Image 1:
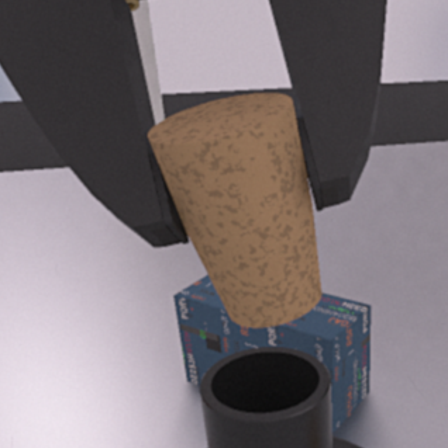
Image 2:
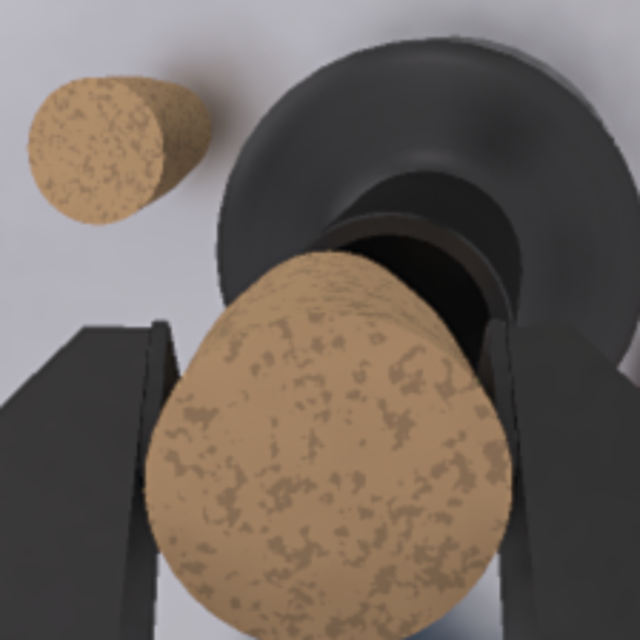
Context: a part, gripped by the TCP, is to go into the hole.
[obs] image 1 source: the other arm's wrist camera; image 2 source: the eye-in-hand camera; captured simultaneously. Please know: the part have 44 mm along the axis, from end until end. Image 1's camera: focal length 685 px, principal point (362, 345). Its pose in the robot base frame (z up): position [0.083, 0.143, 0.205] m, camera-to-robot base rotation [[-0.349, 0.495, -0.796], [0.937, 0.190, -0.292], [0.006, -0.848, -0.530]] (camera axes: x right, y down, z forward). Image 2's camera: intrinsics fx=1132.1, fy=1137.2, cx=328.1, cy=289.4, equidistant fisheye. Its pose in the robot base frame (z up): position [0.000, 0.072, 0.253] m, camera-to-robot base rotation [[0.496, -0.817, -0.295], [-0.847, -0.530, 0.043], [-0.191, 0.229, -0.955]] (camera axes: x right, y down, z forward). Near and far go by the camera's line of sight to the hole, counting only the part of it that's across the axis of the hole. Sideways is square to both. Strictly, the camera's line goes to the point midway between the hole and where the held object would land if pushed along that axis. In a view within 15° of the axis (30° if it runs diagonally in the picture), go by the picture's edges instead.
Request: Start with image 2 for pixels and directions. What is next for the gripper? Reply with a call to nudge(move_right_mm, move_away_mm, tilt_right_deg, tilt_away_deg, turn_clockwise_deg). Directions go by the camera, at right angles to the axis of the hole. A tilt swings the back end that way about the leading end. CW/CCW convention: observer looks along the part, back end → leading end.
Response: nudge(6.0, 3.1, -9, 6, 0)
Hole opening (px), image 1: (265, 380)
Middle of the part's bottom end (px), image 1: (275, 300)
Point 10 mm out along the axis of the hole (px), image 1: (262, 348)
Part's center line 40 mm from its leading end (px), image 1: (226, 136)
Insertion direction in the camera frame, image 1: [-0.01, 0.85, 0.53]
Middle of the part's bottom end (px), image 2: (328, 346)
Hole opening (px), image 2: (391, 334)
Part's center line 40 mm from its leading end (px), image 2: (328, 475)
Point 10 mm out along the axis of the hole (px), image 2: (380, 354)
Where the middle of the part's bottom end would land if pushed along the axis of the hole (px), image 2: (364, 294)
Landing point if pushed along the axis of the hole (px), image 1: (281, 391)
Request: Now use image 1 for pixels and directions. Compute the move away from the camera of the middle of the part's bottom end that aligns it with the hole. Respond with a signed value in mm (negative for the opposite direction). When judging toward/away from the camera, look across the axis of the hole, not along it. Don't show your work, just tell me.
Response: 6
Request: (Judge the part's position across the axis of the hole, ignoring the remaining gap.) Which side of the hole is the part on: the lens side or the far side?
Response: the lens side
